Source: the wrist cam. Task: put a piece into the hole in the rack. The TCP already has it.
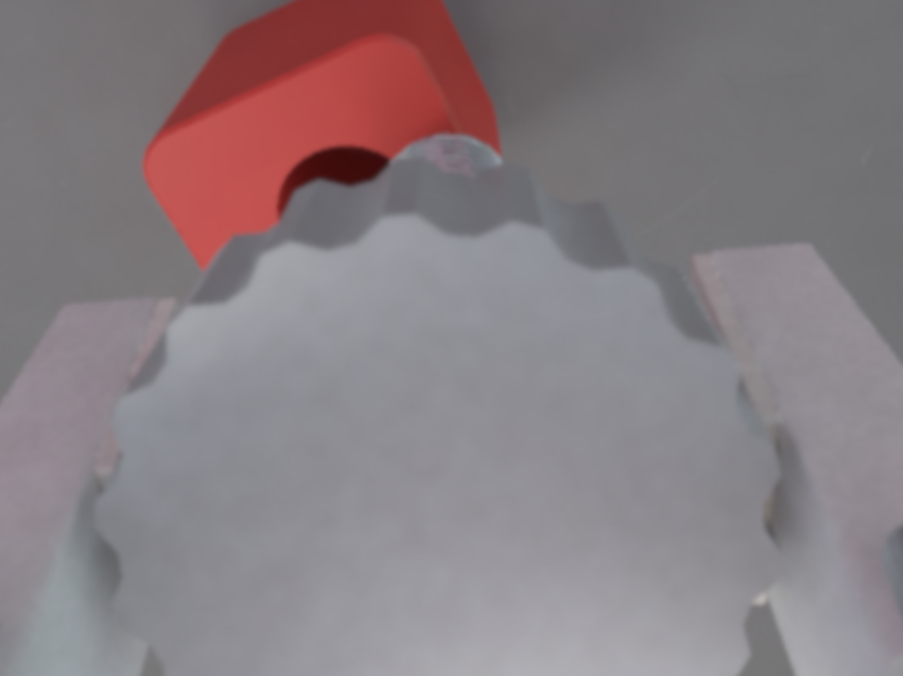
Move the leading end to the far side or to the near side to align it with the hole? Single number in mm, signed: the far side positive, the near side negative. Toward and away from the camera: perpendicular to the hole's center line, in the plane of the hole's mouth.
4

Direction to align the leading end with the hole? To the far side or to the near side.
far side

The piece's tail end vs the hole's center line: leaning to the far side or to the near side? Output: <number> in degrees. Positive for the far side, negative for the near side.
-8

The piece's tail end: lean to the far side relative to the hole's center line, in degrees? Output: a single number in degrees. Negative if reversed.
-8

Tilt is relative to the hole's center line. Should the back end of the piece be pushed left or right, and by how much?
Right, 2°

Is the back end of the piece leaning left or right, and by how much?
Left, 2°

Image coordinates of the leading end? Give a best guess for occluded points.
(447, 196)

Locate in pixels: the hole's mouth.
(348, 211)

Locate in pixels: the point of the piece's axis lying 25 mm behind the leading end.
(445, 258)

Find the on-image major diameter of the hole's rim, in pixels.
144 px

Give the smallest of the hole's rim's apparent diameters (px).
128 px

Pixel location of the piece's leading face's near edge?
(453, 137)

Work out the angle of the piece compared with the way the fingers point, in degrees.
13 degrees

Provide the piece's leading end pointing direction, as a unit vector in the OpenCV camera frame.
[0.02, -0.24, 0.97]

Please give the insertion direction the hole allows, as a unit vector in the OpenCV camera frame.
[0.01, -0.37, 0.93]

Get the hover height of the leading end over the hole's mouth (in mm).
1 mm

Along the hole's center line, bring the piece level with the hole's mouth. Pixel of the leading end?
(447, 192)

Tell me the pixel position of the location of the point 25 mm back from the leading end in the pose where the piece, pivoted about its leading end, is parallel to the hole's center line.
(449, 284)
